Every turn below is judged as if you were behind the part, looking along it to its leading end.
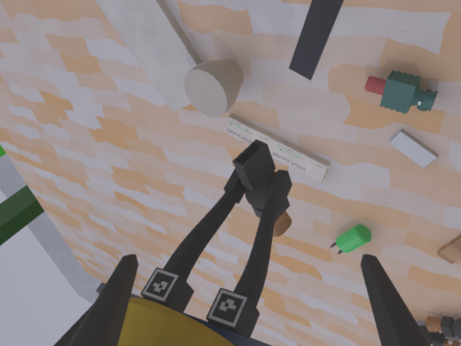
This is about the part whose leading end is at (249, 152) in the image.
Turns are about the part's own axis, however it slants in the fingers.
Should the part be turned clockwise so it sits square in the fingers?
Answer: Yes

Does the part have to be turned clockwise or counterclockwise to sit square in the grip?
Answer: Clockwise
